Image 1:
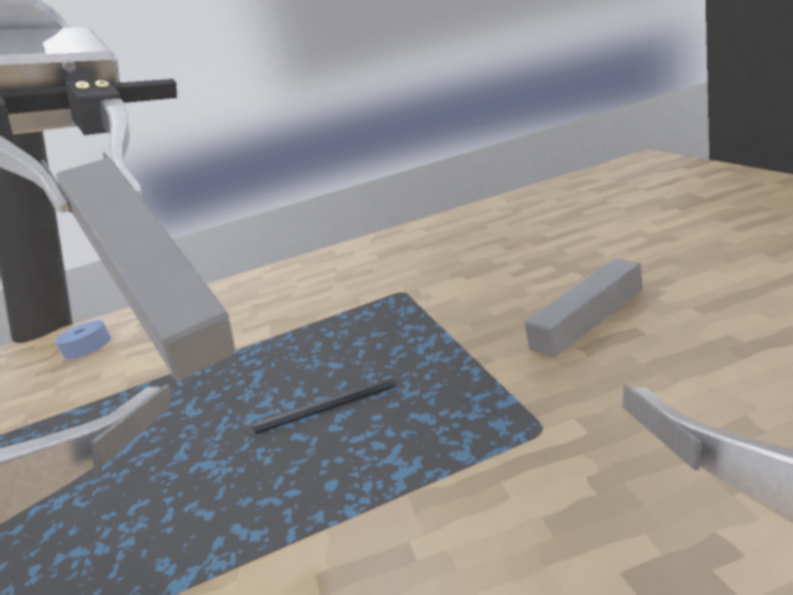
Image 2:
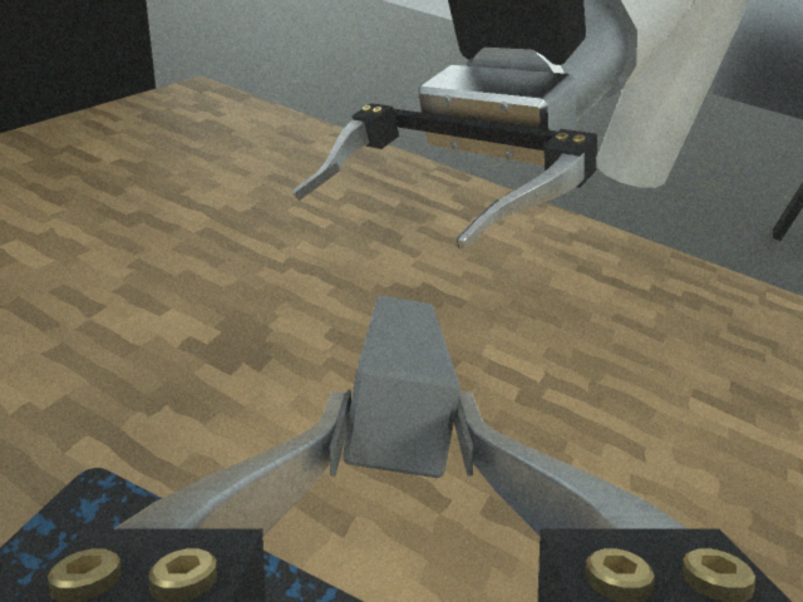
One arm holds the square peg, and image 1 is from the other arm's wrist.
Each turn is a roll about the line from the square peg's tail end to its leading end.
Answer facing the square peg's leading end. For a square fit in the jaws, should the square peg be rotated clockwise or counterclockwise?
clockwise
